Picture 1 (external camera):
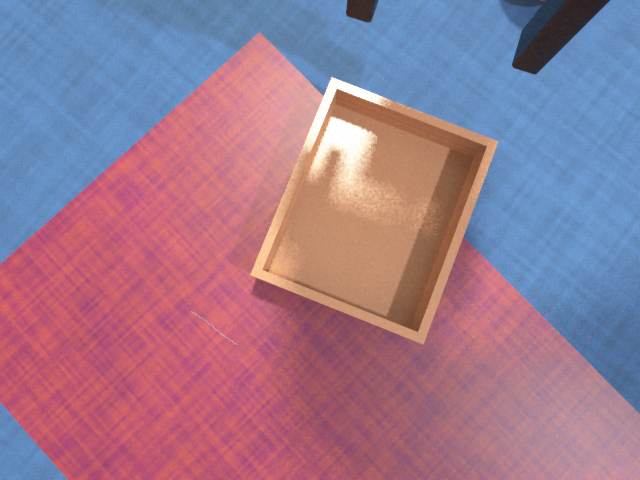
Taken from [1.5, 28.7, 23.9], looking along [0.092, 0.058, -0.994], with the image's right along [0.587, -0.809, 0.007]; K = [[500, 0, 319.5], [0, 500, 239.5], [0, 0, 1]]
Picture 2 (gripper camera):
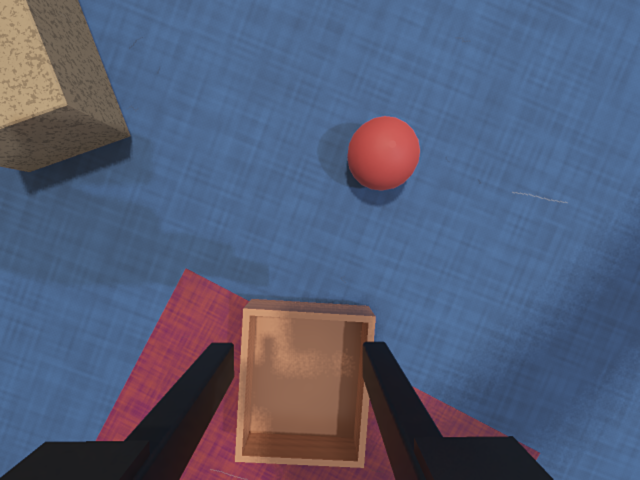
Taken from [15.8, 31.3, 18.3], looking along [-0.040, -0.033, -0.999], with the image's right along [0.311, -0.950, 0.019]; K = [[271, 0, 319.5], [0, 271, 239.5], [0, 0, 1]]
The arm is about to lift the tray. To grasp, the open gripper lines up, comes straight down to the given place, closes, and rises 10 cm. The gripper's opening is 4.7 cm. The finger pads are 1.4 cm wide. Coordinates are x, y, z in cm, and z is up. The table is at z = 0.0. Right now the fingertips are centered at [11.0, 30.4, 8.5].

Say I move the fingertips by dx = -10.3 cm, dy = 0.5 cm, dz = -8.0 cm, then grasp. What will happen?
A finger hits the tray on the way in.
